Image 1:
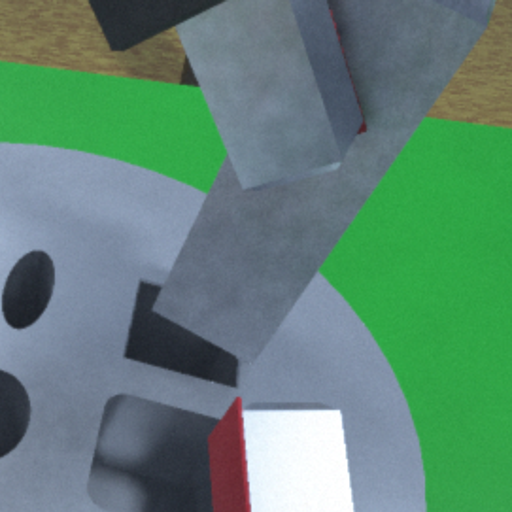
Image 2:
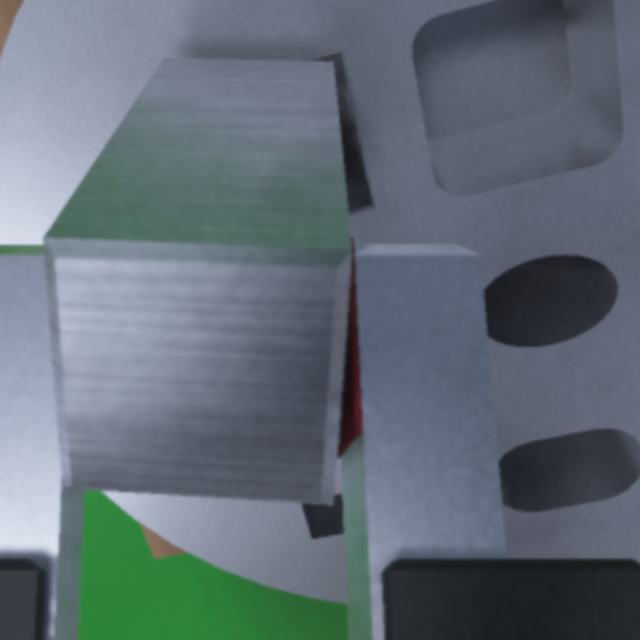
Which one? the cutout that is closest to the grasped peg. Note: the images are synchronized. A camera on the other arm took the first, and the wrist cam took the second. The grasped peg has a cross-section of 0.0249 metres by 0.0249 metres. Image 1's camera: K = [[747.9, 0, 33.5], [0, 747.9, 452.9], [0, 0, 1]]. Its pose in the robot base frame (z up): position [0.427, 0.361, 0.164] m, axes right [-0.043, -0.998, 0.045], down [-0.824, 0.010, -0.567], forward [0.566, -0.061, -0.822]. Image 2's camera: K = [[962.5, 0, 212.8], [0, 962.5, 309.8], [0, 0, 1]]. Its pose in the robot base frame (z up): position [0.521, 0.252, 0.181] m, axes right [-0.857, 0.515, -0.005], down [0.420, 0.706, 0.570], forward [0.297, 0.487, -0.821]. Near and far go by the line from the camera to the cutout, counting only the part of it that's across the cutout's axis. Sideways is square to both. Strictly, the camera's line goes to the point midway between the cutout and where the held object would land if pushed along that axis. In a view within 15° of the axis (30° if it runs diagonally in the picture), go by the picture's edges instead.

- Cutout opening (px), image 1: (186, 331)
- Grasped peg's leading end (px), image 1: (217, 309)
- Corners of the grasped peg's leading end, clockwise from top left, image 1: (190, 261), (274, 306), (246, 362), (156, 313)
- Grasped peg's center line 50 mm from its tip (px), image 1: (335, 107)
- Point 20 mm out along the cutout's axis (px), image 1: (216, 266)
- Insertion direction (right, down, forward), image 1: [-0.14, 0.54, 0.83]
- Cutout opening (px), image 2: (279, 153)
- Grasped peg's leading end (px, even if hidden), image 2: (247, 140)
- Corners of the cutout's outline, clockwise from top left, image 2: (180, 97), (341, 55), (373, 206), (223, 241)
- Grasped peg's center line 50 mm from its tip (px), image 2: (219, 270)
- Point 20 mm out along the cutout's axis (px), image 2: (283, 202)
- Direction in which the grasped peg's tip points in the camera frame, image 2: [0.09, -0.44, 0.89]
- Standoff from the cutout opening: 5.1 mm
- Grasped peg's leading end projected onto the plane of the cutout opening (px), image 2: (247, 129)
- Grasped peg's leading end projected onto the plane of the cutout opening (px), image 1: (210, 324)

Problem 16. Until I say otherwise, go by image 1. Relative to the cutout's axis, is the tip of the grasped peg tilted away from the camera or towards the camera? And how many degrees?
Towards, 3°

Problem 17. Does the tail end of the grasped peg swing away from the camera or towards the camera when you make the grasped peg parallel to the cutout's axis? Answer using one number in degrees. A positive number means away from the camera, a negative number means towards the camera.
-3

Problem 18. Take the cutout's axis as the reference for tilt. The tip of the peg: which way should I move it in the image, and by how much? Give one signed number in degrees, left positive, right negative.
-3°

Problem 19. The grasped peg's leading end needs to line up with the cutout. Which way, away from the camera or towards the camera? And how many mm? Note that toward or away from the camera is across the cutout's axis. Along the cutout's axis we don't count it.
Towards, 5.0 mm

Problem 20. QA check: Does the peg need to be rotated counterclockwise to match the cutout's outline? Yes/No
Yes

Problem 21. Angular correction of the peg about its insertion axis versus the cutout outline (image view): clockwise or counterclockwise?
counterclockwise

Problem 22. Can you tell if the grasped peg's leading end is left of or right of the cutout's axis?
Right

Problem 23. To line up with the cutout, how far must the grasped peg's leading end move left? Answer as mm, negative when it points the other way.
4.2

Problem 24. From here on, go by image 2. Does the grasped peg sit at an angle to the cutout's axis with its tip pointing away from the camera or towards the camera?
Away

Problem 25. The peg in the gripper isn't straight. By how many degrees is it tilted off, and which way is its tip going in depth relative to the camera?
3°, tip away from the camera

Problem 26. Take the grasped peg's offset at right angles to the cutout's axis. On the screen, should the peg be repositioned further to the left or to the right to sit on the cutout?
It should be repositioned further to the right.

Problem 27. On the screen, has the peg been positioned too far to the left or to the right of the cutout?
It has been positioned too far to the left.
